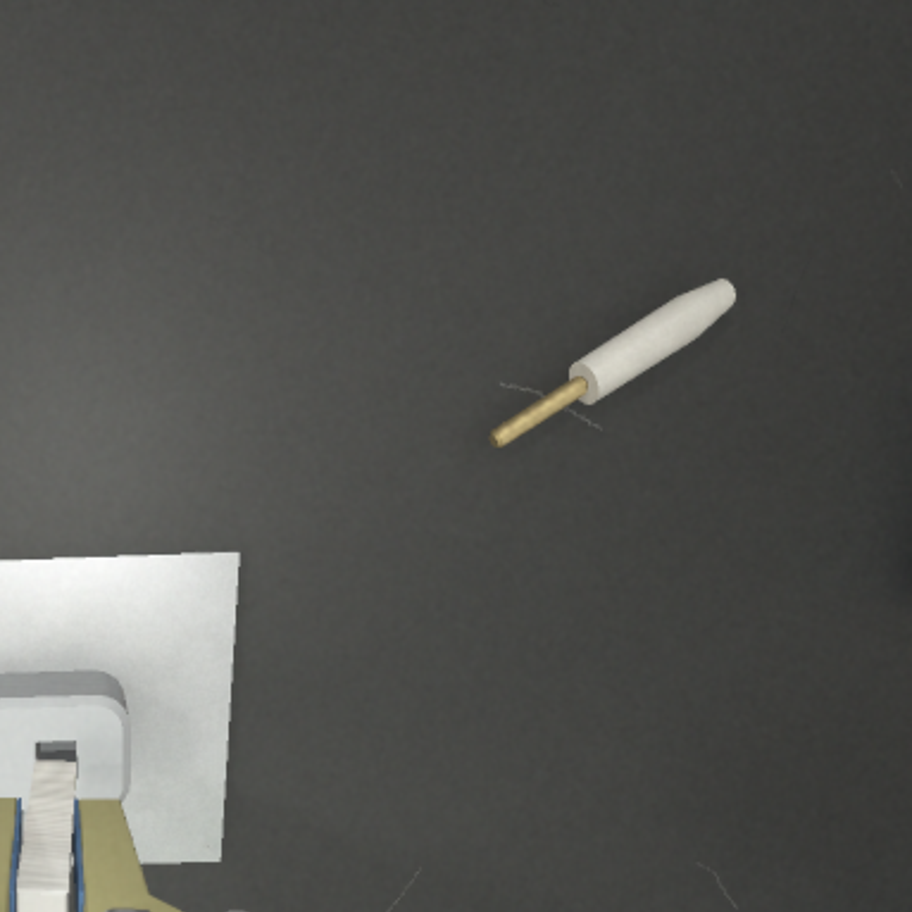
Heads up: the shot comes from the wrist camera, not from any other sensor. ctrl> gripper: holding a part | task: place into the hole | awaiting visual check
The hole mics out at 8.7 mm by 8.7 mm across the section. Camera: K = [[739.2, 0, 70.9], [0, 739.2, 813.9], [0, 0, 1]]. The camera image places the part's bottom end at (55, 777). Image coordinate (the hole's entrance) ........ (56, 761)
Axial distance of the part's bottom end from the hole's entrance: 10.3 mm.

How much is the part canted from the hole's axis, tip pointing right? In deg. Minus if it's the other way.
1
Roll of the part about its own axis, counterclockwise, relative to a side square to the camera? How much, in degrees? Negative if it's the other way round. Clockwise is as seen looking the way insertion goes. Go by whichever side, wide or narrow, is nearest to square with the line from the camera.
4
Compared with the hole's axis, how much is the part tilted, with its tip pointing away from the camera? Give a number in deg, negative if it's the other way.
-9
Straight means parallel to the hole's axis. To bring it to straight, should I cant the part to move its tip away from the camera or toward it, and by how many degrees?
Tip away from the camera, 9°
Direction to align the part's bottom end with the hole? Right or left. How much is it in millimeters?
0 mm
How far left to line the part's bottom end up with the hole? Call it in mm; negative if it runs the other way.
0
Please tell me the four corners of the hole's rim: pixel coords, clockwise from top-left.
(35, 742), (76, 741), (77, 779), (37, 780)
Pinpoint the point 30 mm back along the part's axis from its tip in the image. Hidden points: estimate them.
(45, 873)
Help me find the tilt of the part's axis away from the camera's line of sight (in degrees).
33 deg
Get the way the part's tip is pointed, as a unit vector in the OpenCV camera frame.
[0.04, -0.58, 0.81]
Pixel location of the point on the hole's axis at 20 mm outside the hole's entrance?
(54, 800)
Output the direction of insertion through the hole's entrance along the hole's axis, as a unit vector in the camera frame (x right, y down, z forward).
[0.00, -0.44, 0.90]
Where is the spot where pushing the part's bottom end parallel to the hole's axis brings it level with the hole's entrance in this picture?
(56, 758)
